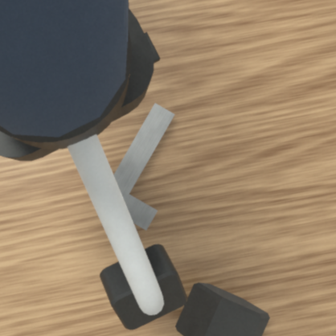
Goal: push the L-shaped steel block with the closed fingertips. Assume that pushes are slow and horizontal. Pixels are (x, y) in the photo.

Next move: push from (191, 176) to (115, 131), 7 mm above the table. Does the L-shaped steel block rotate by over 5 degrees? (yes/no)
yes
